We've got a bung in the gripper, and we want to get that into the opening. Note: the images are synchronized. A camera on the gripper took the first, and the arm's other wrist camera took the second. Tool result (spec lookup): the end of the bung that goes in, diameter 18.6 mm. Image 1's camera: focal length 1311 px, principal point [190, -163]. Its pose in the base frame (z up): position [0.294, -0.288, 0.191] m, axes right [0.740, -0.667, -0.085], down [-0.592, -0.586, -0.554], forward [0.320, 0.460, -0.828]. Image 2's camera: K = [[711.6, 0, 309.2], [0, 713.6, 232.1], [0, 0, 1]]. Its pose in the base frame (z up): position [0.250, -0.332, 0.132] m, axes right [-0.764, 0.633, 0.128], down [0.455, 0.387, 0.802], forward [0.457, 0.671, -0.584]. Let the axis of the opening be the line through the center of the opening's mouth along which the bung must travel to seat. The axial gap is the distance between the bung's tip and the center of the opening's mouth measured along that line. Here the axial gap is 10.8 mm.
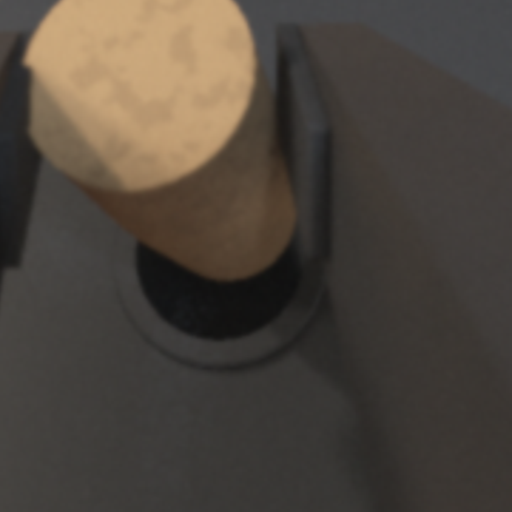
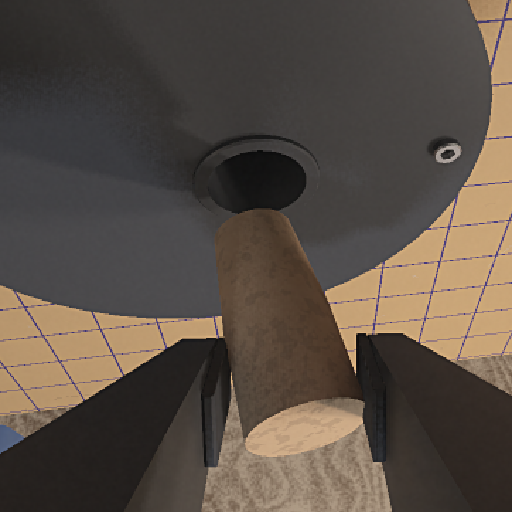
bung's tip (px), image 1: [229, 210]
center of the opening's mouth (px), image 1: [219, 252]
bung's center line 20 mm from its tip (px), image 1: [186, 146]
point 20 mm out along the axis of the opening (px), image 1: [205, 193]
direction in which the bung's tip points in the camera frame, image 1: [0.22, 0.53, 0.82]
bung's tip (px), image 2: [252, 234]
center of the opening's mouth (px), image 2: [257, 184]
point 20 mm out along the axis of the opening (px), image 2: [267, 271]
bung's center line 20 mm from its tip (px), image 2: [278, 326]
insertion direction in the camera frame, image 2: [-0.13, -0.80, 0.58]
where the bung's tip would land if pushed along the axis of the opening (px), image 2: [248, 189]
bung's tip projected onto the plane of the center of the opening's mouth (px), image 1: [235, 241]
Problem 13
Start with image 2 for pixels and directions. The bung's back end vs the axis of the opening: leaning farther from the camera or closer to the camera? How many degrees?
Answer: 0°
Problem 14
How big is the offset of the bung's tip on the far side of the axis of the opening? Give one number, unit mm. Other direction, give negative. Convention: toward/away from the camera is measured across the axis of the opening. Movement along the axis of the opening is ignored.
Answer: 1.1
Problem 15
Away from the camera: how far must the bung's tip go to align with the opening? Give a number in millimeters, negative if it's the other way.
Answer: -1.1
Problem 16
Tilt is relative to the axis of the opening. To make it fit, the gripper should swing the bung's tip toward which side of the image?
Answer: Right
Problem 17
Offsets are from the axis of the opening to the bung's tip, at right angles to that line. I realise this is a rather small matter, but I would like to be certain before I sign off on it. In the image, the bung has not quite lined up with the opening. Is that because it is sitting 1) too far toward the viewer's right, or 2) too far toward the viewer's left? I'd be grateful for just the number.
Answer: 2
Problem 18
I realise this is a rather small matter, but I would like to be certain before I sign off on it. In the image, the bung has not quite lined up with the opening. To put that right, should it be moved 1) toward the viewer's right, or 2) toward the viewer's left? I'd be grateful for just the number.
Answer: 1
